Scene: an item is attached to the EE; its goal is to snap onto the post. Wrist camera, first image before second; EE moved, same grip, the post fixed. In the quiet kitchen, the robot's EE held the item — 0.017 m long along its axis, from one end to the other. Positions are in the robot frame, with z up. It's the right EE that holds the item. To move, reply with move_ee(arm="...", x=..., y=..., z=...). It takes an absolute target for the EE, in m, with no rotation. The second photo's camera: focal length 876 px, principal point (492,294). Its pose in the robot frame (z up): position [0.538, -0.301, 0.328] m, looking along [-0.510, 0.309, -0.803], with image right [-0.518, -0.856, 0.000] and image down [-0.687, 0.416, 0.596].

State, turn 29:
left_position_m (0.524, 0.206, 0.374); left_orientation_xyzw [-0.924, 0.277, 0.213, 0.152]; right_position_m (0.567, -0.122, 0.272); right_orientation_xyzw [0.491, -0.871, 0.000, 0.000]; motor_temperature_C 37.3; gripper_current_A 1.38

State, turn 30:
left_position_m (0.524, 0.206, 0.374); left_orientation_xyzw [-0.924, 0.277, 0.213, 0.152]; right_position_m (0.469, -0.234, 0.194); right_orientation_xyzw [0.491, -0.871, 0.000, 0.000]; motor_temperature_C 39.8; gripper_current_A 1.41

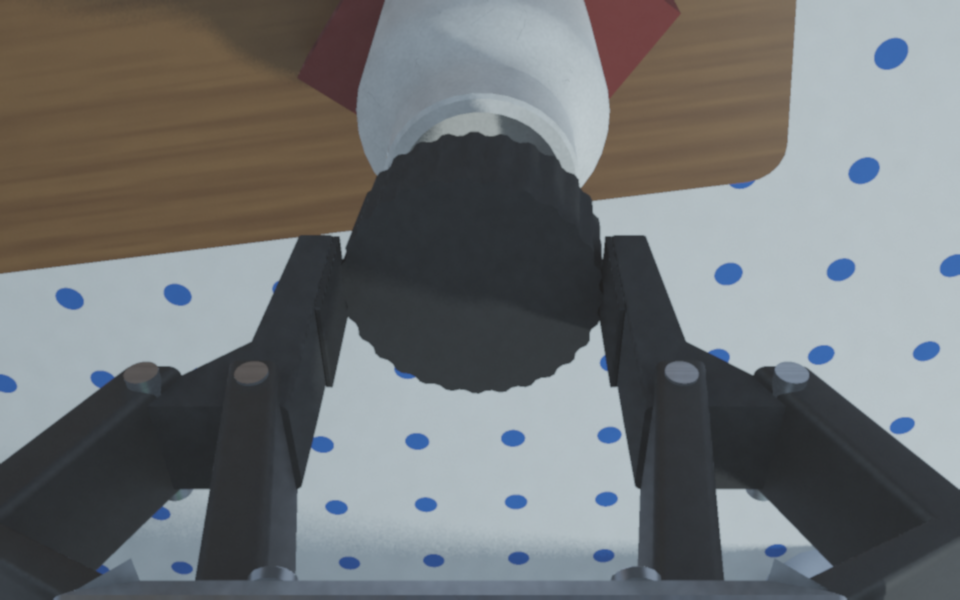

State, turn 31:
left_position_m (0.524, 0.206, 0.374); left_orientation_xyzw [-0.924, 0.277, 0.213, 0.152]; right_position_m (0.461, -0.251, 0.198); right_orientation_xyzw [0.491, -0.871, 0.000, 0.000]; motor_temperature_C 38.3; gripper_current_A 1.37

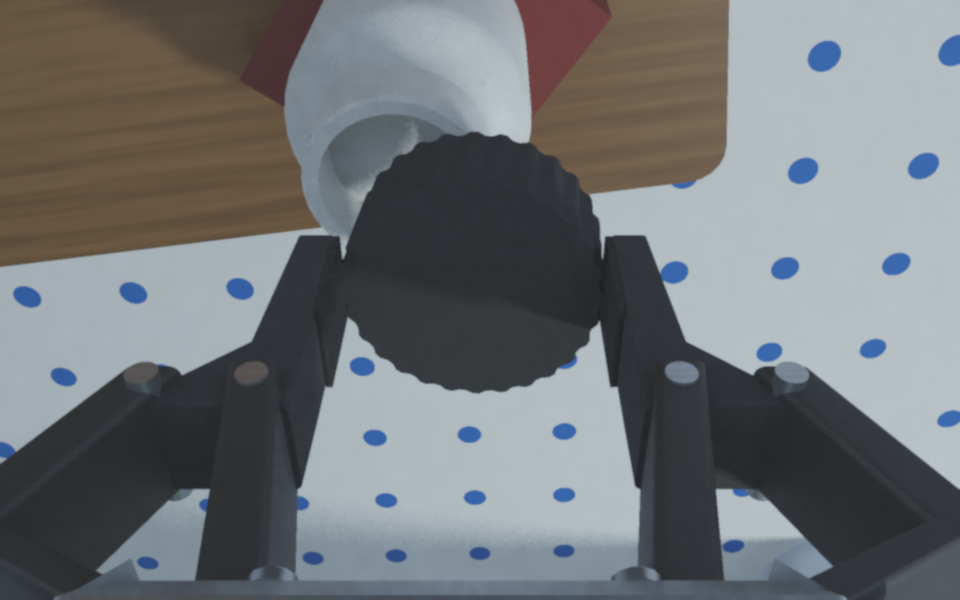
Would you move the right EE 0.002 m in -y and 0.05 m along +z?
move_ee(arm="right", x=0.461, y=-0.253, z=0.248)

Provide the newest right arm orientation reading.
[0.491, -0.871, 0.000, 0.000]
